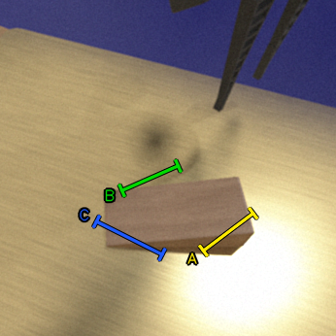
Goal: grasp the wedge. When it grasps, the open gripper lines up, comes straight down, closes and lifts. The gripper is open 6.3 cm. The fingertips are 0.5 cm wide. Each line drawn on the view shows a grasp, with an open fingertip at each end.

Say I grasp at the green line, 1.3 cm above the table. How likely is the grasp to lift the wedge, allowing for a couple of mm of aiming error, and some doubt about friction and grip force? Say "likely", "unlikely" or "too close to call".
unlikely
